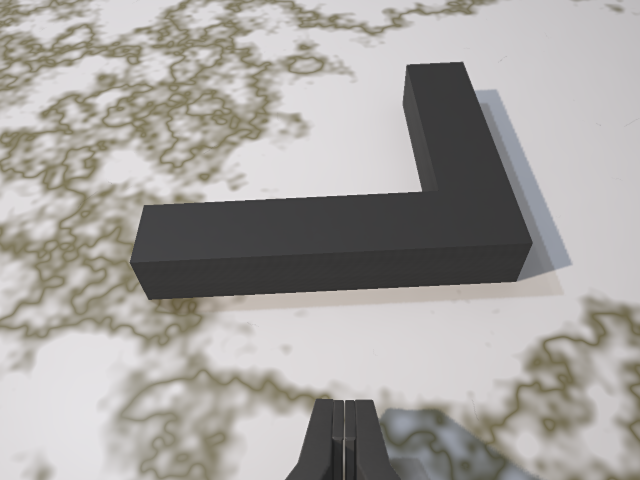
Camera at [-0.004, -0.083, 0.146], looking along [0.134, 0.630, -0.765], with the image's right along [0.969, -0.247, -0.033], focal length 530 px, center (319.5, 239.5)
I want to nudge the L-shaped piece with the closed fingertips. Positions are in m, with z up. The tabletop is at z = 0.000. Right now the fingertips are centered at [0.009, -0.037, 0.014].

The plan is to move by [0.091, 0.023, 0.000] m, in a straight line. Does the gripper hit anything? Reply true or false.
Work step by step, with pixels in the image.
Path of the gripper's tip: [344, 430] to [614, 278]
Height above the table: 0.014 m to 0.014 m
Nothing is in the way.
Answer: false

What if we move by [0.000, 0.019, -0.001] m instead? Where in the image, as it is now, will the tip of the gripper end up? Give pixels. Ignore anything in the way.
[324, 364]

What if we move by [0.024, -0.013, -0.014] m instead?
[446, 473]
